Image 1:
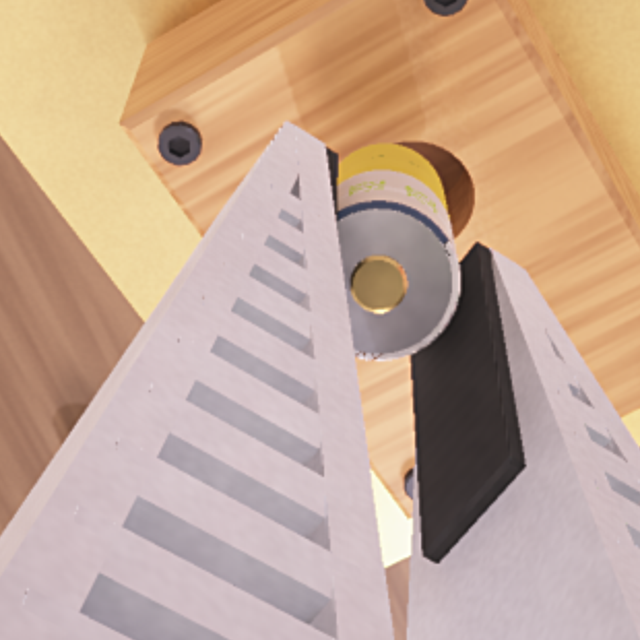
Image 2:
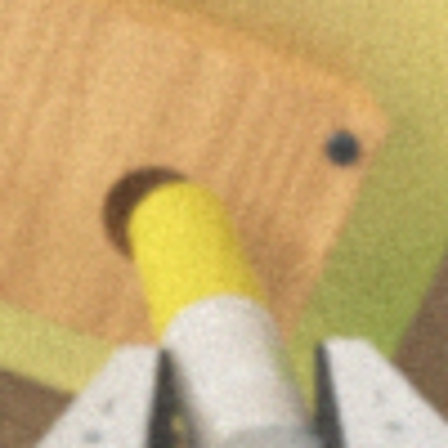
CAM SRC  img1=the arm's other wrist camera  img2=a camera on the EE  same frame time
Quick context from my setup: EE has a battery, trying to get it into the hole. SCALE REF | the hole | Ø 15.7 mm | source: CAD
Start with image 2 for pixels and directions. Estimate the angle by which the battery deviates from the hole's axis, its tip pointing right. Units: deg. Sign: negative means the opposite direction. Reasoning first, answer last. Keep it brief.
Tip at [180, 226]
30 mm back along its center line: [224, 357]
If it were straight, that would be at [169, 309]
The difference has a component of 62.5 px right
At about 8.48 px/mm, that's 62.5 / 8.48 = 7.4 mm
Its tail end leans asin(7.4 / 30) = 14° that way, so its tip points left
Final answer: -14
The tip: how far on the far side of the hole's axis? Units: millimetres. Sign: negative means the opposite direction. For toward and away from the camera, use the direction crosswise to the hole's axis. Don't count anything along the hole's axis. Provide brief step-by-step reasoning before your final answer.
Image 2: tip at [180, 226], hole at [154, 216]
Image 1: tip at [384, 202], hole at [411, 198]
Let g be the gap along the axis, d the offset away from image 2's camera, and s the offset to the right in image 2
s ≈ 4.0 mm
In image 2 it looks 0.6 mm out along the axis: 0.32 g + 0.95 d - 0.04 s = 0.6
In image 1 it looks 0.2 mm out along the axis: 0.44 g - 0.56 d - 0.7 s = 0.2
Solving: g = 5.5 mm, d = -1.0 mm
Final answer: -1.0
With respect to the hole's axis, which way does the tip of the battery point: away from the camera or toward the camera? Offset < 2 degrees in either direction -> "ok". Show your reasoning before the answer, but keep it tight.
Tip at [180, 226]
30 mm back along its center line: [224, 357]
If it were straight, that would be at [169, 309]
The difference has a component of 44.5 px away from the camera
At about 7.74 px/mm, that's 44.5 / 7.74 = 5.7 mm
Its tail end leans asin(5.7 / 30) = 11° that way, so its tip points toward the camera
Final answer: Toward
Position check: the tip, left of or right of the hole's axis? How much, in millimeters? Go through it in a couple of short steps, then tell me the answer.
Tip at [180, 226], hole at [154, 216]
Gap along the axis ≈ 5.4 mm
Pushed straight in, it lands at [181, 214]
Its miss has a component of 27.0 px right
Scale that way ≈ 6.82 px/mm
Offset = 27.0 / 6.82 = 4.0 mm
Final answer: Right, 4.0 mm
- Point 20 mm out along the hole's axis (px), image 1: [417, 277]
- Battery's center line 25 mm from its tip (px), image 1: [382, 235]
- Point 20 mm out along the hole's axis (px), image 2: [144, 264]
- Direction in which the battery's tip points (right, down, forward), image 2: [-0.22, -0.59, 0.78]
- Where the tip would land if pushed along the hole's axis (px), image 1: [384, 183]
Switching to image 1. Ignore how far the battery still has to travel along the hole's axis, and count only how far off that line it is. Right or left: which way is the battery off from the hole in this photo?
It's off to the left.
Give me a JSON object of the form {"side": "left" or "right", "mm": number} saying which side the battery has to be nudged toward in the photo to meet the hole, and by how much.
{"side": "right", "mm": 3.3}
